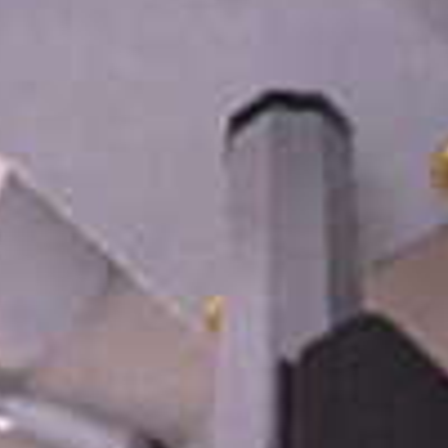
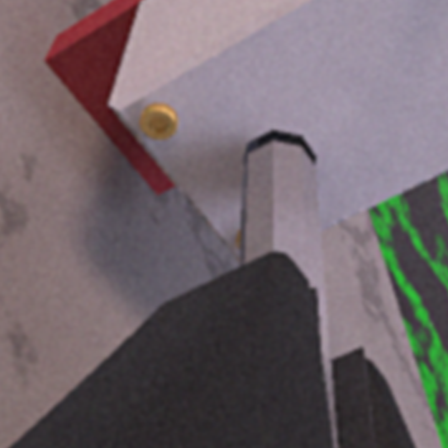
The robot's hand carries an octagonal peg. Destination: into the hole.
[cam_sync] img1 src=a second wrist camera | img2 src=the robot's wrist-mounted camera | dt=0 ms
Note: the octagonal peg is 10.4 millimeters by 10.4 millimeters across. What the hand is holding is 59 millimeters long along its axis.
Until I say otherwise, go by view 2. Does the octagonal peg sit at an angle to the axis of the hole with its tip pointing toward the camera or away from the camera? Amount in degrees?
0°
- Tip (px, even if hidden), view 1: (289, 159)
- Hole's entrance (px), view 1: (289, 144)
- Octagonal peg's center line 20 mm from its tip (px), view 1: (290, 308)
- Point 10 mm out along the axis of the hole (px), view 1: (289, 213)
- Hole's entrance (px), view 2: (278, 162)
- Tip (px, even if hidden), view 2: (278, 170)
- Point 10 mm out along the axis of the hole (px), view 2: (279, 200)
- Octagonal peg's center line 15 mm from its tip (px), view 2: (279, 231)
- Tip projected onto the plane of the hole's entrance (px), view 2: (278, 162)
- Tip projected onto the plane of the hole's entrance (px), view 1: (289, 144)
